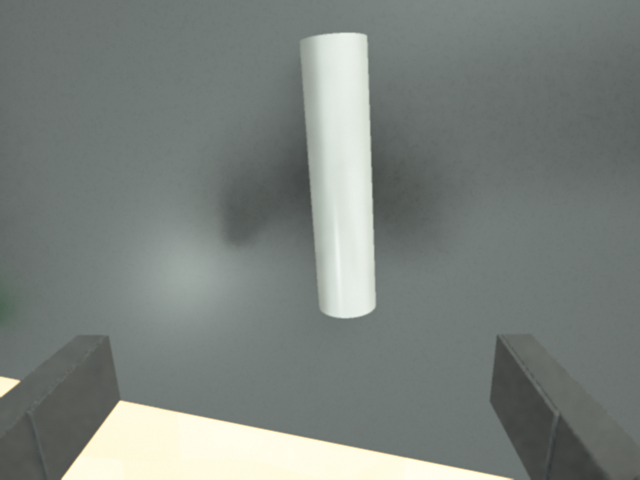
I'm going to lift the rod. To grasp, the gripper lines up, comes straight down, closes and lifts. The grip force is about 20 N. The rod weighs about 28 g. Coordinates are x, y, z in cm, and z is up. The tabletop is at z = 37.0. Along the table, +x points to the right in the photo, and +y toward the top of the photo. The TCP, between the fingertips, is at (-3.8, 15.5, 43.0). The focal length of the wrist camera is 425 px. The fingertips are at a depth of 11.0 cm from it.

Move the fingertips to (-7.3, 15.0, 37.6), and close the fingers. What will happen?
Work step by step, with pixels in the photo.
Open fingertips: (98, 296) and (349, 294)
Their height above the table: 0.6 cm
Way in: a finger hits the rod at (351, 316).
Answer: A finger hits the rod on the way in.

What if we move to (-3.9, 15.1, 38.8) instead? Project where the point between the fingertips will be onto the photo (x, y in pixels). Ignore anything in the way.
(308, 306)

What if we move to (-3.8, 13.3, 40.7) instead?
(307, 384)

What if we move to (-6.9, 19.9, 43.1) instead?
(165, 196)

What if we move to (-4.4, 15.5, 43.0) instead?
(279, 367)

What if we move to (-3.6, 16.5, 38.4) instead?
(317, 267)

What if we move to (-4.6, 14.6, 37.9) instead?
(291, 309)

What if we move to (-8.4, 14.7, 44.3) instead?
(107, 423)
